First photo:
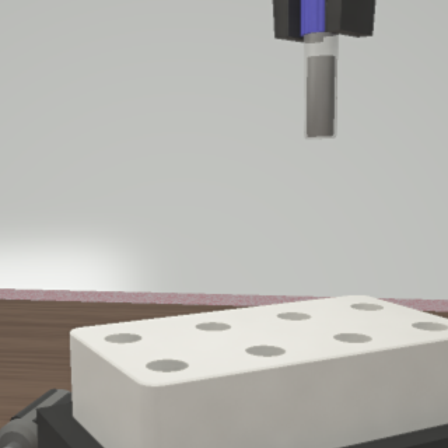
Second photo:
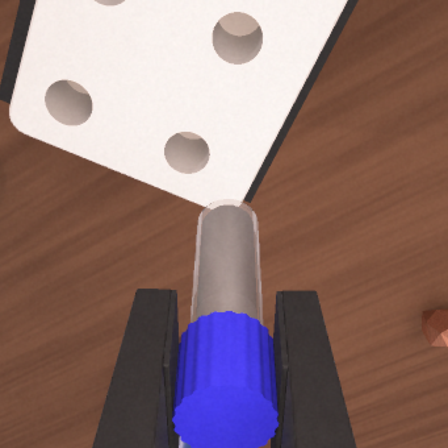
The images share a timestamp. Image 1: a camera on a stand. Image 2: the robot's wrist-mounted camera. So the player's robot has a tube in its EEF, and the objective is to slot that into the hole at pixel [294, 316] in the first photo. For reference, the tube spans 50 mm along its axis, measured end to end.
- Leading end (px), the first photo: (320, 138)
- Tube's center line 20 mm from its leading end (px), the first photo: (320, 80)
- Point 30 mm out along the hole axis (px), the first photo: (297, 234)
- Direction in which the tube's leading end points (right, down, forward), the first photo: [0.03, 0.97, 0.24]
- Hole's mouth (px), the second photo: (237, 38)
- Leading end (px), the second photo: (227, 222)
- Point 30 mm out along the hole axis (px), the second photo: (233, 85)
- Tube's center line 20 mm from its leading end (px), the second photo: (227, 286)
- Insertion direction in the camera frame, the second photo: [0.04, -0.64, 0.77]
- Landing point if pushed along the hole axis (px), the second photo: (237, 93)
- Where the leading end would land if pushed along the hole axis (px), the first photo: (312, 309)
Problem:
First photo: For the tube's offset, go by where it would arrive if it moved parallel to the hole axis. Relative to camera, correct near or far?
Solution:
Near
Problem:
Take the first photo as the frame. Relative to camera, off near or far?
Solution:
Far
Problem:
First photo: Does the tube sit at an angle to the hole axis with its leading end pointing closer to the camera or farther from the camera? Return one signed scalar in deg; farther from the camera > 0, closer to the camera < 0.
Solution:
-1
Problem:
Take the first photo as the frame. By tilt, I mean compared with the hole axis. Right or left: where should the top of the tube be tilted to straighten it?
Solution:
right
